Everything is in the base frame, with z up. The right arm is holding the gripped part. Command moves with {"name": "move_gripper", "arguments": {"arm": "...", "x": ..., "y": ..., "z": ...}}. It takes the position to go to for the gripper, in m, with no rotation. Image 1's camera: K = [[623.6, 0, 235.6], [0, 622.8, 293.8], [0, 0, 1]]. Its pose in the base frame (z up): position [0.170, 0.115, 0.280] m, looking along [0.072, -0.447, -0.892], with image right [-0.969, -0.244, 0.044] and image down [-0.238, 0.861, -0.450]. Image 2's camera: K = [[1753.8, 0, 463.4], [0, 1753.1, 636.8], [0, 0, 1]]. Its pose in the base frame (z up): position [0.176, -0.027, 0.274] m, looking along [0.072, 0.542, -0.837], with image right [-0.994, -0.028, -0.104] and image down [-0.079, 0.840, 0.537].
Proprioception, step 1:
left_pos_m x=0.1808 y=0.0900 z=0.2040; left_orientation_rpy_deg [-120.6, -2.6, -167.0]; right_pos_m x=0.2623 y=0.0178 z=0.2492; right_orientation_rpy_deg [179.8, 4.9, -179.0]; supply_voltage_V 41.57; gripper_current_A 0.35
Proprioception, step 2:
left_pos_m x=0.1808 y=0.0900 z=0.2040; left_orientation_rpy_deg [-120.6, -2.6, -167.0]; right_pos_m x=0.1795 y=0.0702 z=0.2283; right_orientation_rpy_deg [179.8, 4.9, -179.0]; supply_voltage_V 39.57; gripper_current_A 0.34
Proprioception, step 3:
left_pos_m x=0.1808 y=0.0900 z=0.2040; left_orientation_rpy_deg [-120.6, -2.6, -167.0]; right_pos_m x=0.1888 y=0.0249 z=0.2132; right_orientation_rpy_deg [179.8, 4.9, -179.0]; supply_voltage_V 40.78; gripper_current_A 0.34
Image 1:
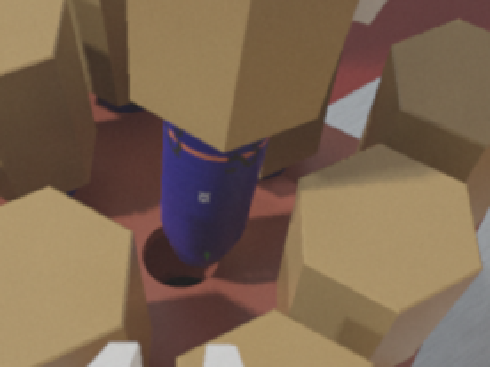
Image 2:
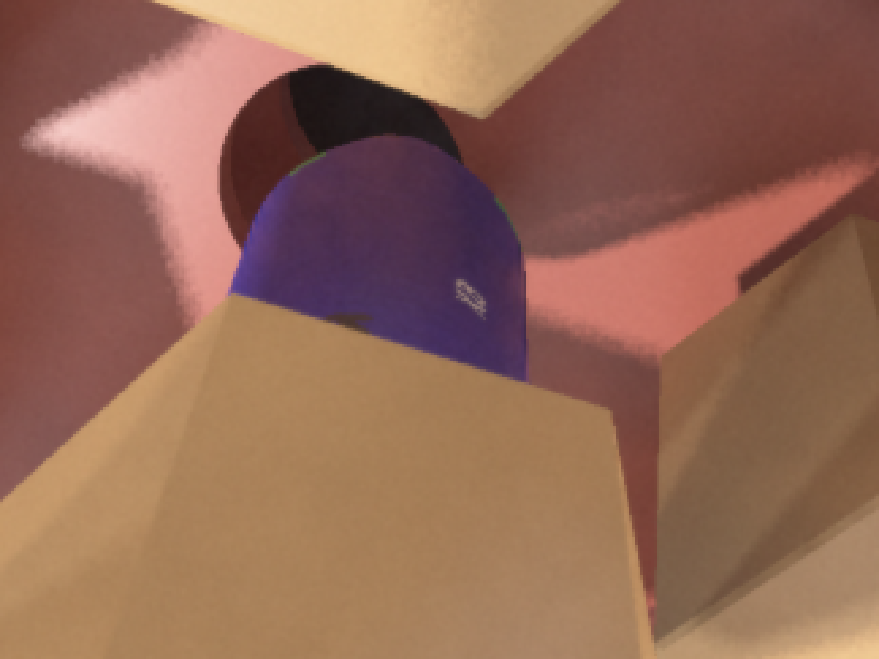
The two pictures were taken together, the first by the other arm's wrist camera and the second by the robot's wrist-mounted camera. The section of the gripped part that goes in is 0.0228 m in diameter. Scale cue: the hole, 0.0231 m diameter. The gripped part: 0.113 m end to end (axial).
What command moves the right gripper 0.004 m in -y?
{"name": "move_gripper", "arguments": {"arm": "right", "x": 0.1888, "y": 0.0209, "z": 0.2132}}
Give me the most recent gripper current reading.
0.34 A
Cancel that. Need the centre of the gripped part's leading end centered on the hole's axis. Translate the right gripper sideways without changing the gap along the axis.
{"name": "move_gripper", "arguments": {"arm": "right", "x": 0.1946, "y": 0.0251, "z": 0.2132}}
